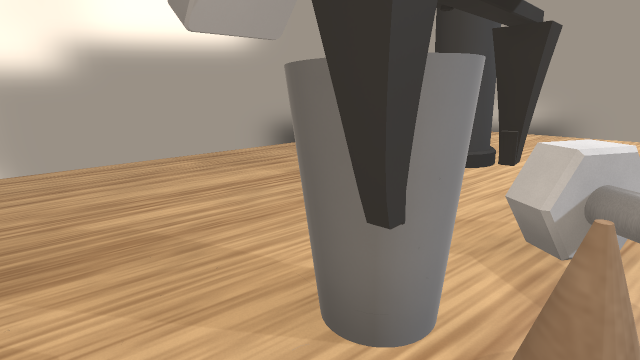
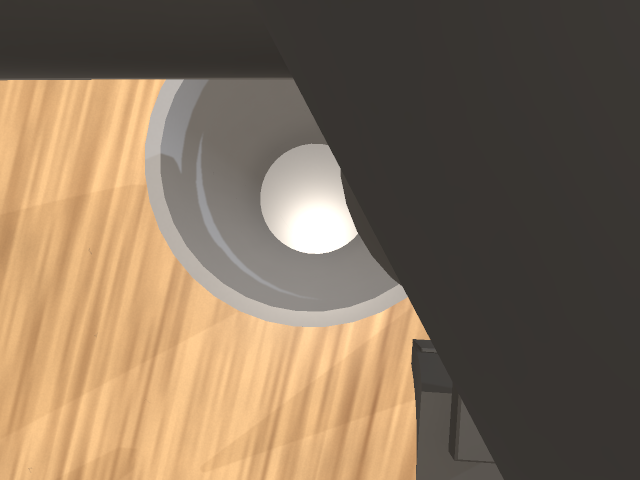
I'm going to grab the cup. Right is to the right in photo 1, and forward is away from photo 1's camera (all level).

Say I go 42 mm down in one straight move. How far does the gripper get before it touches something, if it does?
About 15 mm
